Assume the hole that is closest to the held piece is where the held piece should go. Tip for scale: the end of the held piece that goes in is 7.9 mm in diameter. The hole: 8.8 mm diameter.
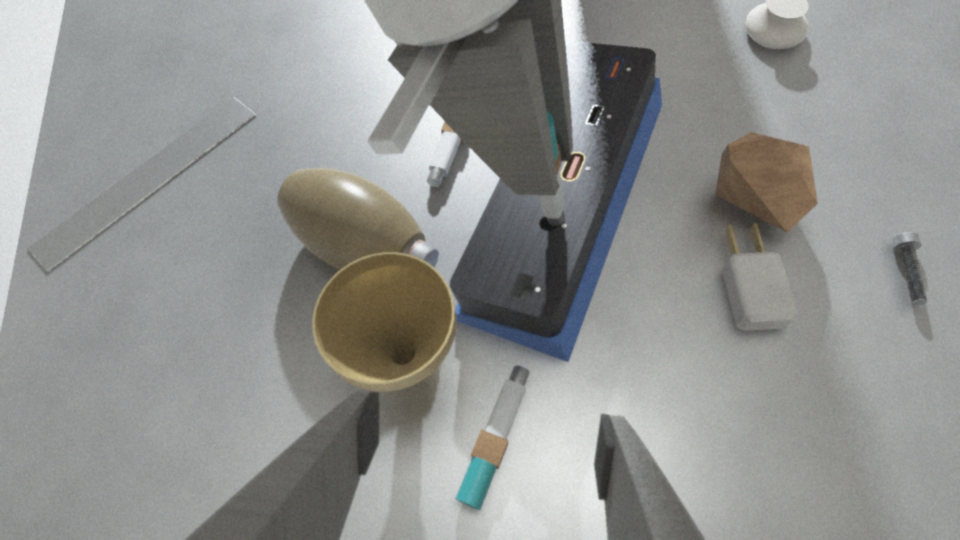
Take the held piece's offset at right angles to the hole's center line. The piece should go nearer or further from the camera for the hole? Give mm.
Nearer, 0.9 mm.

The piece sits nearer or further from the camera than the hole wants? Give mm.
Further, 0.9 mm.

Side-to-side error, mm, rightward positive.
3.7 mm

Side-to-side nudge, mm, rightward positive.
-3.7 mm
